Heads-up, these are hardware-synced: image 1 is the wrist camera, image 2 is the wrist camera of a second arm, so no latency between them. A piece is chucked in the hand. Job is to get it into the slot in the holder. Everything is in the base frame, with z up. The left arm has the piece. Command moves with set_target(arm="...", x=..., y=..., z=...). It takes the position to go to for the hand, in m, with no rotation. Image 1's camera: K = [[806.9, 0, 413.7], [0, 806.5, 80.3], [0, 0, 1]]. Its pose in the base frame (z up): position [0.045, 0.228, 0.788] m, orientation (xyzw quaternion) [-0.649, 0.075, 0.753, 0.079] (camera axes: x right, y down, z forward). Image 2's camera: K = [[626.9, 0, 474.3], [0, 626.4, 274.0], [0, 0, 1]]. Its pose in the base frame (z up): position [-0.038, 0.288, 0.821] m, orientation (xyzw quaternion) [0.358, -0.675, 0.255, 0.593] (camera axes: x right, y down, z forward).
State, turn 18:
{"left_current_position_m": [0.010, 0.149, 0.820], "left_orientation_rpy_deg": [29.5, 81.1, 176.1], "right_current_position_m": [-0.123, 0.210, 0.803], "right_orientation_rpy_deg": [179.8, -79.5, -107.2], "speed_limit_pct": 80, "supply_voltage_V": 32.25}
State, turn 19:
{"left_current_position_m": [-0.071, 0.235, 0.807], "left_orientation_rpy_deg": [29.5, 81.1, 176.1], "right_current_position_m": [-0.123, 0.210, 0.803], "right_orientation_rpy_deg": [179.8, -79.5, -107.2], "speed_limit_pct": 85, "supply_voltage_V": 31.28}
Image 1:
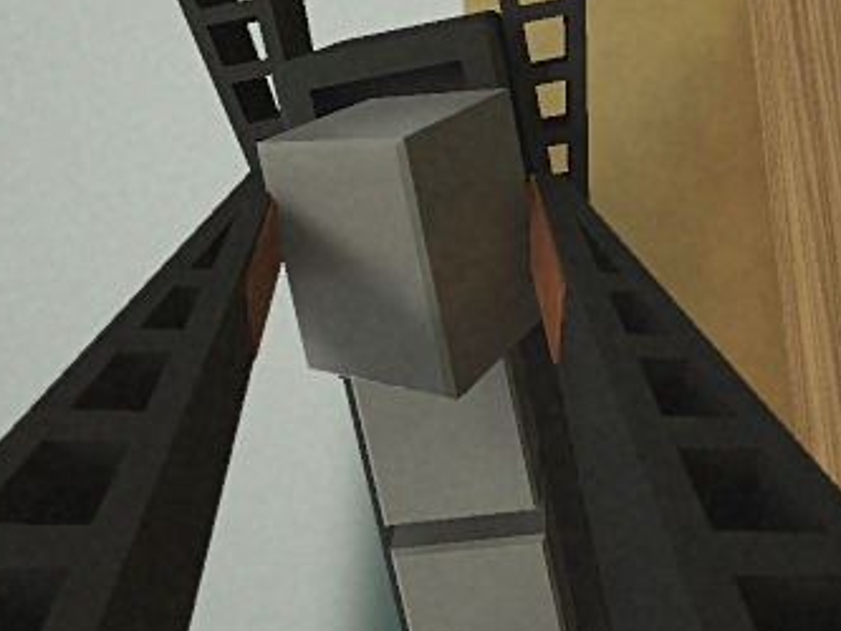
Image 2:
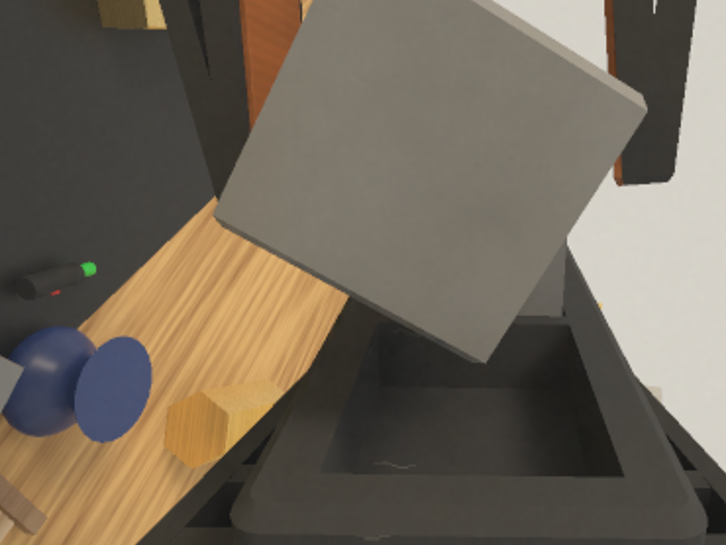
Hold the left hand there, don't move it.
set_target(arm="left", x=-0.071, y=0.235, z=0.807)
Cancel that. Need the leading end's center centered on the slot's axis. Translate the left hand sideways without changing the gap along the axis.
set_target(arm="left", x=-0.071, y=0.235, z=0.817)
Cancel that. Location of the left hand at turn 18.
[0.010, 0.149, 0.820]
